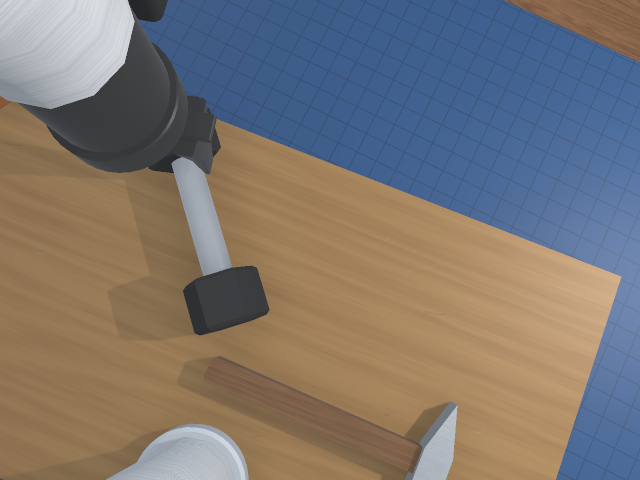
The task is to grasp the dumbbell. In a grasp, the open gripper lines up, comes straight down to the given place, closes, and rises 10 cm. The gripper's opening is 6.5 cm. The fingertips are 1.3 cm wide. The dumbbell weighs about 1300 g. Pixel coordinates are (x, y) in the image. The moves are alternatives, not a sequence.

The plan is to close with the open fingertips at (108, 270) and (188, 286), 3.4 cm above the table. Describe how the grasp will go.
A finger hits the dumbbell on the way in.

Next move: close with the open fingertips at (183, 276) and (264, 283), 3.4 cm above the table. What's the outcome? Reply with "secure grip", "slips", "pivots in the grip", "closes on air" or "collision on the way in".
slips

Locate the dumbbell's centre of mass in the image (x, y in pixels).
(202, 217)
